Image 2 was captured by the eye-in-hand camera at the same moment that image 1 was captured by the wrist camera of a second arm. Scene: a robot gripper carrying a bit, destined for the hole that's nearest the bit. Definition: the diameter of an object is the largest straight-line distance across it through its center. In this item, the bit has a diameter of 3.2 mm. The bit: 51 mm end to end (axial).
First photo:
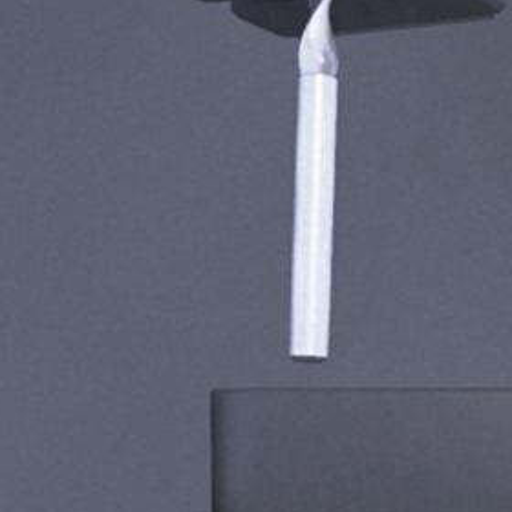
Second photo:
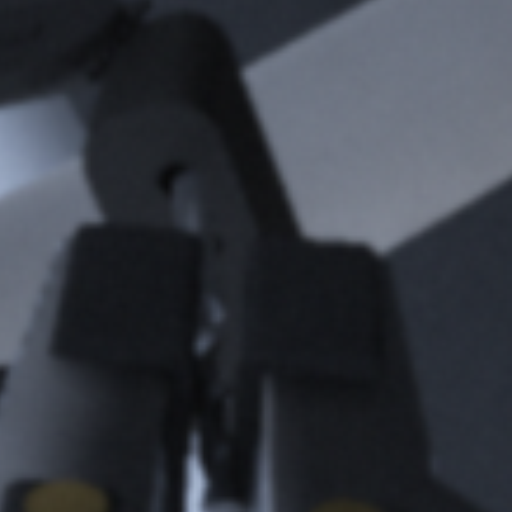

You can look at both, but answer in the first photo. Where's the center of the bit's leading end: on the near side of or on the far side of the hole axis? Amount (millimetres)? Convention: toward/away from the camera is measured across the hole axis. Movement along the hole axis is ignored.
1.5 mm to the far side
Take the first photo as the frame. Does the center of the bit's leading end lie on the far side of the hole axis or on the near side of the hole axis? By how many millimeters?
1.5 mm to the far side
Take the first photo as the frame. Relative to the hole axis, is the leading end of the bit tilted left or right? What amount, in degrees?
2 degrees left
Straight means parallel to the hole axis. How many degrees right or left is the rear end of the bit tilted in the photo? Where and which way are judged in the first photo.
2° right.
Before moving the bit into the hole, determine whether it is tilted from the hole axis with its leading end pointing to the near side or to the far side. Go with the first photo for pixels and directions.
near side
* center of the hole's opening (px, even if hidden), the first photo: (307, 390)
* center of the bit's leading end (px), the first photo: (308, 361)
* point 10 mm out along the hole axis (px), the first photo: (306, 262)
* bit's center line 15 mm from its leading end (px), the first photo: (314, 174)
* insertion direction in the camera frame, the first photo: [0.00, 1.00, 0.09]
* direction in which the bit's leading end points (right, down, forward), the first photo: [-0.03, 1.00, 0.01]
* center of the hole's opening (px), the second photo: (176, 180)
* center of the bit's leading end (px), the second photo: (191, 186)
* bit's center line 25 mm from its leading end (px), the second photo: (205, 325)
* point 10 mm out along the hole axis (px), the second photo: (170, 230)
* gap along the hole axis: 2.4 mm
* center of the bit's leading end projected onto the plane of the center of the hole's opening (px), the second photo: (192, 175)
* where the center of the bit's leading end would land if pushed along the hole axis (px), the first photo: (308, 390)
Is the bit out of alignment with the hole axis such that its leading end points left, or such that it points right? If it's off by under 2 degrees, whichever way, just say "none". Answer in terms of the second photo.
left
